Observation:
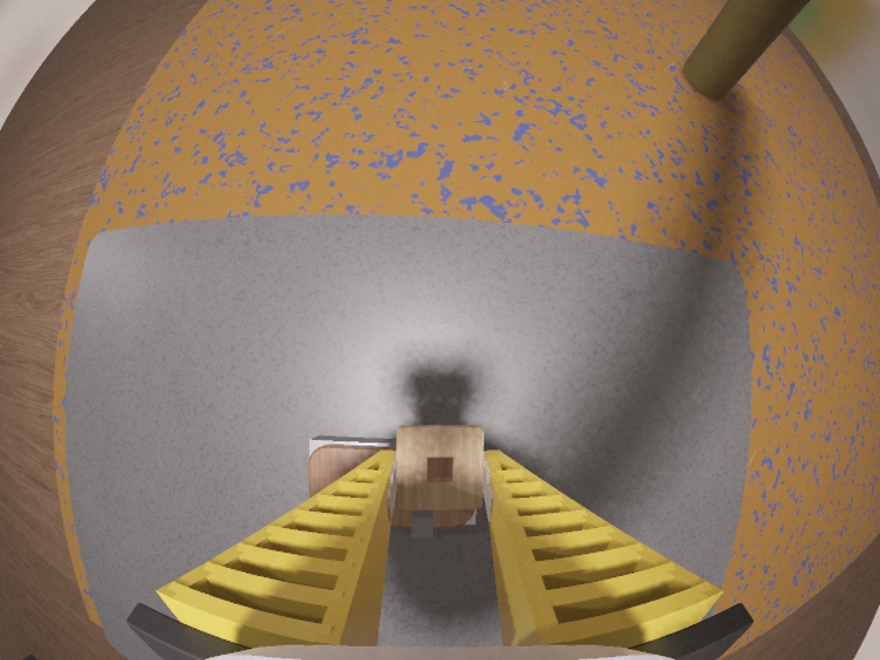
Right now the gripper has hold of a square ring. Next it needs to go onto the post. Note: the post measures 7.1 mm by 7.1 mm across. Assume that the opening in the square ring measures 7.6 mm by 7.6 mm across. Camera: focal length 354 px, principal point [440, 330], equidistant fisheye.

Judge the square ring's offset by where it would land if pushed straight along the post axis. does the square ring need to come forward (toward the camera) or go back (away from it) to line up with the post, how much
back, 21.6 mm

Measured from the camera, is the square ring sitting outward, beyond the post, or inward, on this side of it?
Inward

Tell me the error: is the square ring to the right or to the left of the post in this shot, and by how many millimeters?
To the right, 6.0 millimeters

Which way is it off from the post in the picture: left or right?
Right

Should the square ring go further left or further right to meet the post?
left
